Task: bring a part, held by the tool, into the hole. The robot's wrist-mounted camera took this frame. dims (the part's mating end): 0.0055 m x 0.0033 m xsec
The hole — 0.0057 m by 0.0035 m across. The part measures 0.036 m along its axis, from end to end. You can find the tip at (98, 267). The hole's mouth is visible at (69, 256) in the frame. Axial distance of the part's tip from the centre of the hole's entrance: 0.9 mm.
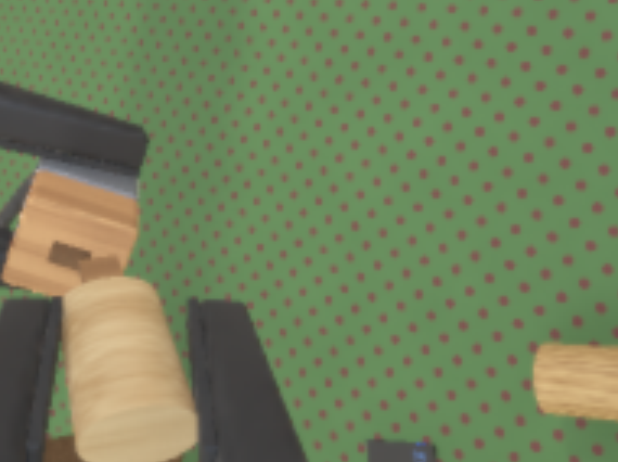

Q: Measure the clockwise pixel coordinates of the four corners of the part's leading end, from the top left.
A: (78, 259), (117, 254), (118, 274), (80, 279)
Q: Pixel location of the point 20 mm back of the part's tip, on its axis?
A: (119, 350)
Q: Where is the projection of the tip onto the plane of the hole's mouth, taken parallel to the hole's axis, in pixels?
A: (99, 264)
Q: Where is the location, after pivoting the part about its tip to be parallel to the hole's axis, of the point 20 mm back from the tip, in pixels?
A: (92, 344)
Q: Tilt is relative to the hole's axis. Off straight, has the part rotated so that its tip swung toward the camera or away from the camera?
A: Toward the camera
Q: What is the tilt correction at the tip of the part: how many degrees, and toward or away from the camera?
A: 1.6° away from the camera
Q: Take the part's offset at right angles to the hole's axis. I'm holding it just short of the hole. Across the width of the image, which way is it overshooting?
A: To the right.
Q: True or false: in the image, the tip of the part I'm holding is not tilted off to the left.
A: False
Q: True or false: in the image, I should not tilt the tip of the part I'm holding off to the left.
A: True
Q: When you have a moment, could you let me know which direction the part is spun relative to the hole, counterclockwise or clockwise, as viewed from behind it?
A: Counterclockwise
